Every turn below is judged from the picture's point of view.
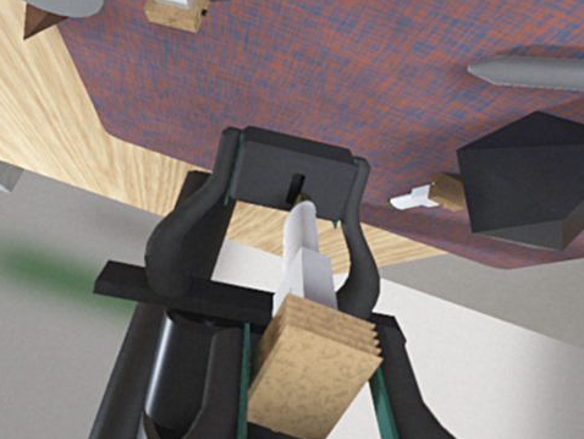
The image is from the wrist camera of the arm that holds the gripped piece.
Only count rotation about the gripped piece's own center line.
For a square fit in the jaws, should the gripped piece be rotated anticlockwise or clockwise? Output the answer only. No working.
anticlockwise

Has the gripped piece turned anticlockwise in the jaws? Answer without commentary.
no
